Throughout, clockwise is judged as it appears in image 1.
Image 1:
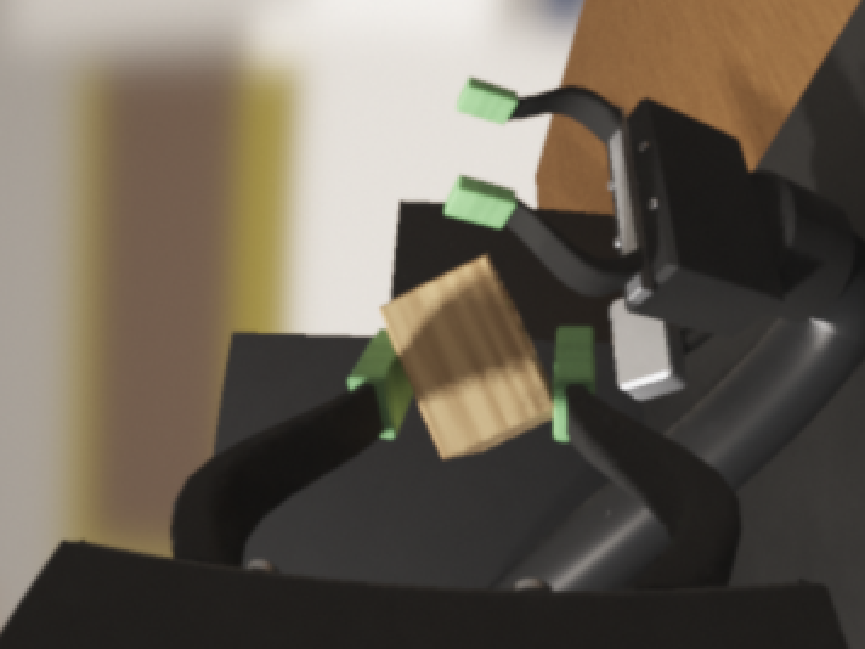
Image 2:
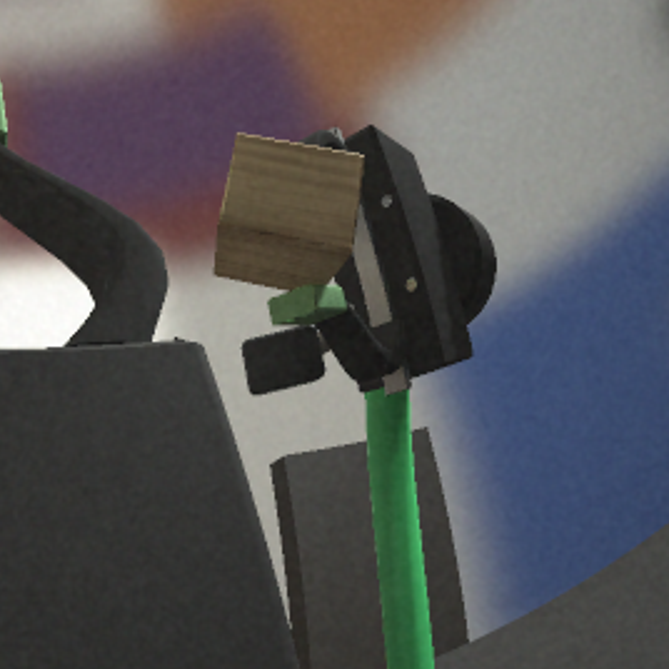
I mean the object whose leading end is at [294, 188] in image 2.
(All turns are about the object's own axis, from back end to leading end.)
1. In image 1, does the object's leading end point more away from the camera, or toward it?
Away
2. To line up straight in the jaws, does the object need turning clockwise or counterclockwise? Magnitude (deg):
Clockwise, 25 degrees
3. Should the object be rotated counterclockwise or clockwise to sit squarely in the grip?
Clockwise
